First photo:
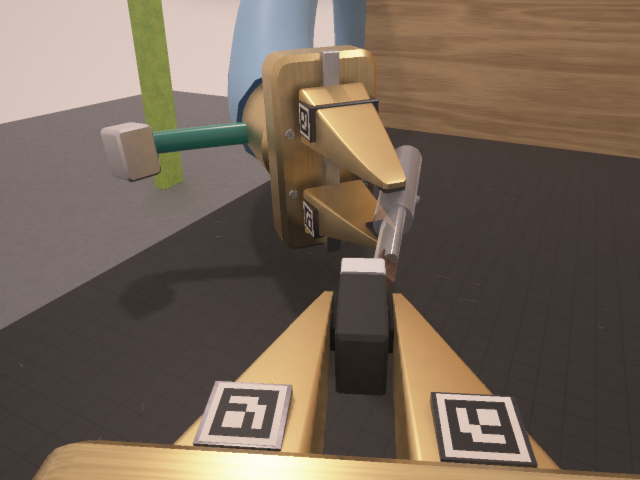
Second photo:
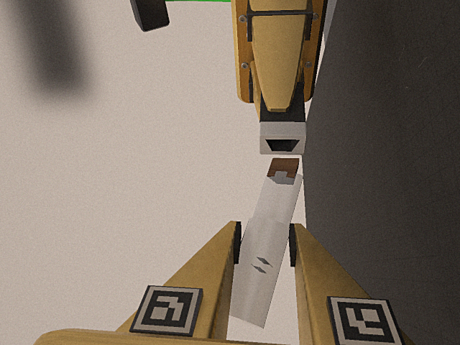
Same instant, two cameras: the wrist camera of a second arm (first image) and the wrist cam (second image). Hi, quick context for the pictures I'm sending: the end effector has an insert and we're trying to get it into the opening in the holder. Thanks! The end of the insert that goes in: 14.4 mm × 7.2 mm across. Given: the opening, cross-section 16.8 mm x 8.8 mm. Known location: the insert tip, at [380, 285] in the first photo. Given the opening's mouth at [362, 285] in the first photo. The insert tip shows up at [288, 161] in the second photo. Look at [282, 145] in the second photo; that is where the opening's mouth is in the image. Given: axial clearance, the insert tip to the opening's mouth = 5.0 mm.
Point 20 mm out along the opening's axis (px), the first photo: [363, 255]
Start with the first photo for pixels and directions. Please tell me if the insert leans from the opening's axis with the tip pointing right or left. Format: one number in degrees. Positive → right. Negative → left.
-9.3
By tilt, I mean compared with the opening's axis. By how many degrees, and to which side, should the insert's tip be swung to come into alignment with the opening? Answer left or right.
9.3 degrees, right
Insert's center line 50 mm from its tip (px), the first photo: [396, 199]
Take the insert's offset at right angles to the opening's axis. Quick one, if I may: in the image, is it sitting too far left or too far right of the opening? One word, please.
right
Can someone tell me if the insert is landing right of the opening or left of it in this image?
It's landing right of it.
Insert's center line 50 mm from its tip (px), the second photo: [259, 256]
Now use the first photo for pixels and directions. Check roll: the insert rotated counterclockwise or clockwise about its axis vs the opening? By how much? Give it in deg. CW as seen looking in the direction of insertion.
Counterclockwise, 22.5 deg
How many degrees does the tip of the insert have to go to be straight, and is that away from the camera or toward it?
15.0°, toward the camera
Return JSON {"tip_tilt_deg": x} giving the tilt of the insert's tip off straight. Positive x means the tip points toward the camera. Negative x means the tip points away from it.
{"tip_tilt_deg": -15.0}
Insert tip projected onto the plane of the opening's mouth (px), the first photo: [380, 293]
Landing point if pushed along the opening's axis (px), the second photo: [288, 154]
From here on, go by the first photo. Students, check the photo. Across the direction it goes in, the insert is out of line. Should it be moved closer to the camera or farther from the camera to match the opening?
Closer
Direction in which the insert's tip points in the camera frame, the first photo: [-0.23, 0.69, -0.69]
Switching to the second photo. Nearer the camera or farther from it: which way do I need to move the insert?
Nearer the camera.
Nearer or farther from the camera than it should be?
farther
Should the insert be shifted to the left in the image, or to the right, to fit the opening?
It should be shifted to the left.
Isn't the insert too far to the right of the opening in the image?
Yes
